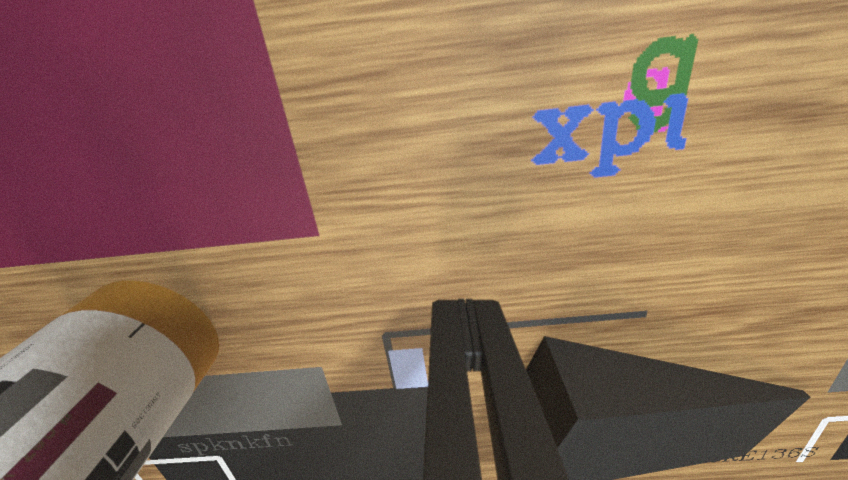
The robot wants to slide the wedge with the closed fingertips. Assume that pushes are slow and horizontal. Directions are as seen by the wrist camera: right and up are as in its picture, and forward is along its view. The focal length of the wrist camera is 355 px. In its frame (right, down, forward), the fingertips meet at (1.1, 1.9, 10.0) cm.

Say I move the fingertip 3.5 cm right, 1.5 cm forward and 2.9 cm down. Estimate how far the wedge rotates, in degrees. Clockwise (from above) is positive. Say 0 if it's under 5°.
0

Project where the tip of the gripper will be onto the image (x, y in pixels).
(566, 387)
